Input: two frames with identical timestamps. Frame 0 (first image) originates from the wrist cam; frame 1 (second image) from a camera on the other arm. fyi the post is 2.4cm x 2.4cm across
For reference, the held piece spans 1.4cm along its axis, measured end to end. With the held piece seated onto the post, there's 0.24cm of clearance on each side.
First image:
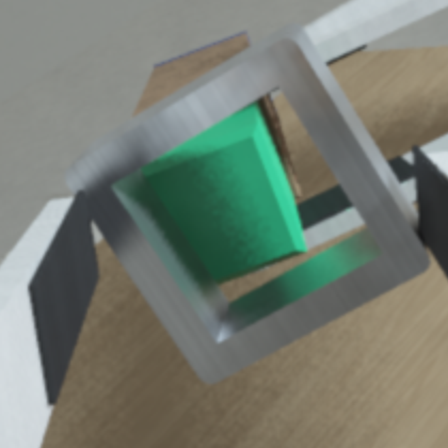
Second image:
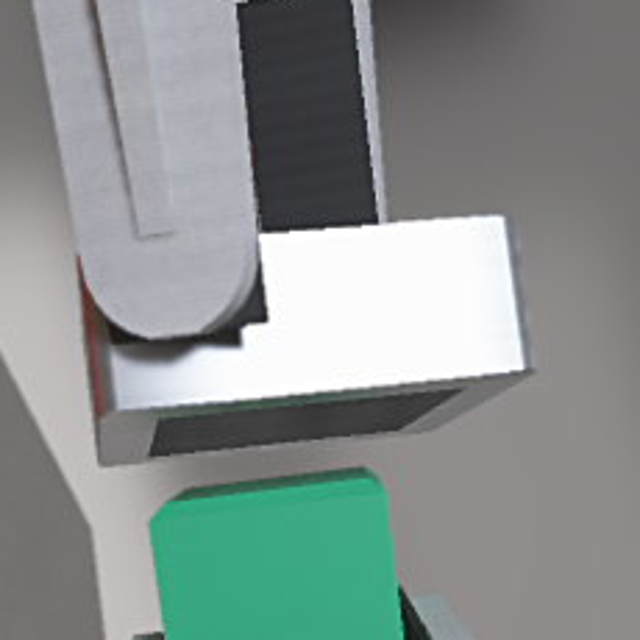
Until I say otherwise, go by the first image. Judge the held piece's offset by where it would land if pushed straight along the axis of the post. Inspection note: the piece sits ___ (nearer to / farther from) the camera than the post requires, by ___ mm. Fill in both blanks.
Nearer to, 6 mm
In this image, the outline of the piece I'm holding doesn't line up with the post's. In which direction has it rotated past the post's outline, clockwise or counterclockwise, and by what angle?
Counterclockwise, 11.4°.
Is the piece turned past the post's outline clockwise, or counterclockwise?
counterclockwise
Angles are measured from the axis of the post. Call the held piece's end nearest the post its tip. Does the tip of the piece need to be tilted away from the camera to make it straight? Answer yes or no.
yes
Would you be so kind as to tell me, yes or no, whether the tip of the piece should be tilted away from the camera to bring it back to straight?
Yes
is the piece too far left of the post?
no
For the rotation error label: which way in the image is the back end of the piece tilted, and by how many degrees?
Left, 8.1°
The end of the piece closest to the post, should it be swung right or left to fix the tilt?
It should be swung left.
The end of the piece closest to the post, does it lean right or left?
It leans right.
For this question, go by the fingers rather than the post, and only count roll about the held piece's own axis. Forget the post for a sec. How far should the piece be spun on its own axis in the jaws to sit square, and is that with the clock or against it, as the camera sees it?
25.6 degrees with the clock
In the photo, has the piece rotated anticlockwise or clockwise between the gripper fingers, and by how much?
It has rotated 25.6° anticlockwise between the fingers.
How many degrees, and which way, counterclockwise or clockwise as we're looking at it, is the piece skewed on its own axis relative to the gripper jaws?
25.6 degrees counterclockwise
